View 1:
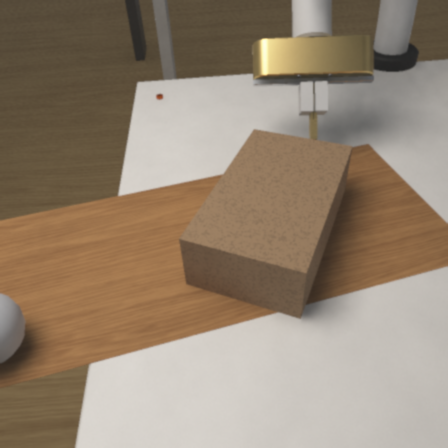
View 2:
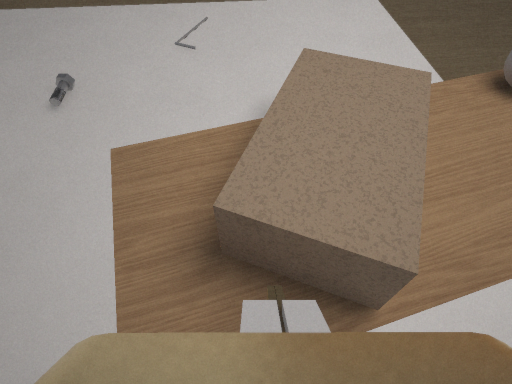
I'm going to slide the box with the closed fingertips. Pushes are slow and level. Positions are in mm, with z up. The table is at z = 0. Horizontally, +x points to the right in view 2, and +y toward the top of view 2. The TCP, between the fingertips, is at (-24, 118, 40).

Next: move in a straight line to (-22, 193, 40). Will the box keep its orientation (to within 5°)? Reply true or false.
false
